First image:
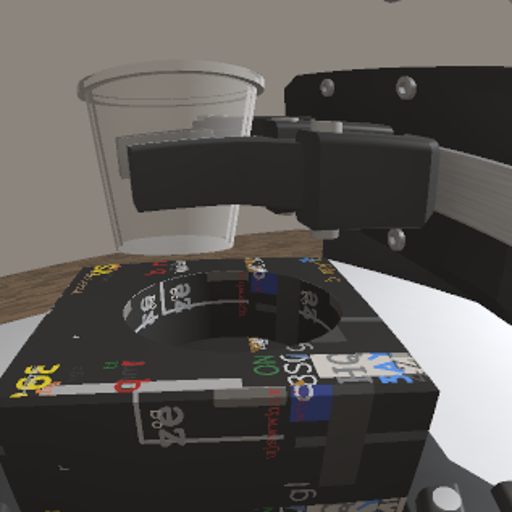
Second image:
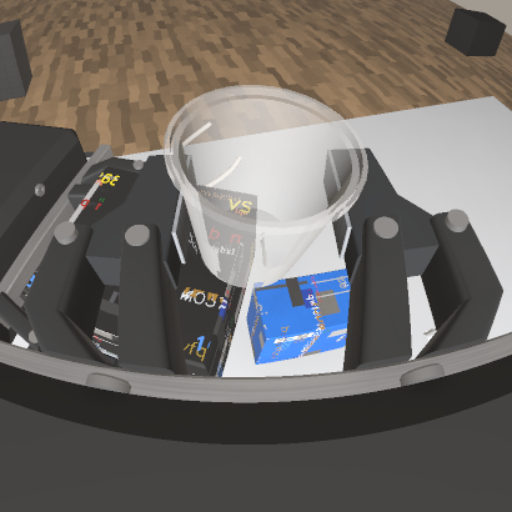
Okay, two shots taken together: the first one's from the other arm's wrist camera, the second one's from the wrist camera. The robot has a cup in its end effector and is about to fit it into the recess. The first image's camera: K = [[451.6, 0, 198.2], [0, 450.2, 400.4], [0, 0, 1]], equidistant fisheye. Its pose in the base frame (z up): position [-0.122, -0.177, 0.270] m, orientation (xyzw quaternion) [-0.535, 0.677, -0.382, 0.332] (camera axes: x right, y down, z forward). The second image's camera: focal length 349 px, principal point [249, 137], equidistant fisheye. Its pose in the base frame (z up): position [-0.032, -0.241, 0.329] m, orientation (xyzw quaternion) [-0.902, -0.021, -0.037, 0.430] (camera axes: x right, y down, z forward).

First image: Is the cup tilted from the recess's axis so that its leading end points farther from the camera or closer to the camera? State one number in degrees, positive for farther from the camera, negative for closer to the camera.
-6
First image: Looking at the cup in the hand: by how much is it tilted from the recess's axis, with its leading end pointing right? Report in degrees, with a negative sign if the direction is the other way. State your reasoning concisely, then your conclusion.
Leading end at [174, 245]
30 mm back along its center line: [171, 108]
If it were straight, that would be at [165, 106]
The difference has a component of 4.4 px right
At about 5.0 px/mm, that's 4.4 / 5.0 = 0.9 mm
Its back end leans asin(0.9 / 30) = 2° that way, so its leading end points left
=> -2
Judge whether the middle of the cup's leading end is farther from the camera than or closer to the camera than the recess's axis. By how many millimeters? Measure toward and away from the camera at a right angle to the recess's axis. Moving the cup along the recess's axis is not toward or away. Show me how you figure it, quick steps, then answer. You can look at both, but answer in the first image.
The first image: leading end at [174, 245], recess at [232, 302]
The second image: leading end at [248, 244], recess at [133, 257]
Let g be the gap along the axis, d the offset away from the first image's camera, and s the offset to the right in the first image
s ≈ -10.0 mm
In the first image it looks 12.5 mm out along the axis: 0.93 g + 0.36 d + 0.03 s = 12.5
In the second image it looks -8.6 mm out along the axis: 0.59 g - 0.56 d - 0.59 s = -8.6
Solving: g = 2.7 mm, d = 28.7 mm
=> 28.7 mm farther
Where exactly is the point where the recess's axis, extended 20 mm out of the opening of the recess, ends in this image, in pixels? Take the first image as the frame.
[230, 175]
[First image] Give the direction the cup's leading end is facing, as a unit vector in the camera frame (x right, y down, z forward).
[0.02, 0.89, 0.46]
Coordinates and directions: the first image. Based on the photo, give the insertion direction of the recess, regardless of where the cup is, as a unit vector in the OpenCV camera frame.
[0.04, 0.83, 0.55]
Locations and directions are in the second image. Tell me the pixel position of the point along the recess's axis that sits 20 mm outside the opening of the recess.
[113, 208]
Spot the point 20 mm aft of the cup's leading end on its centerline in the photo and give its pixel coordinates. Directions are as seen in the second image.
[258, 195]
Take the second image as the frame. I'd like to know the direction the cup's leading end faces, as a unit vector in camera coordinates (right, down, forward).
[-0.11, 0.75, 0.65]
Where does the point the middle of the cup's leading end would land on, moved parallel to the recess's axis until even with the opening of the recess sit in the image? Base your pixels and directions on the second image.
[248, 250]
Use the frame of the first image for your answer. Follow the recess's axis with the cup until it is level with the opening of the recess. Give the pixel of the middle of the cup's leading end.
[175, 257]
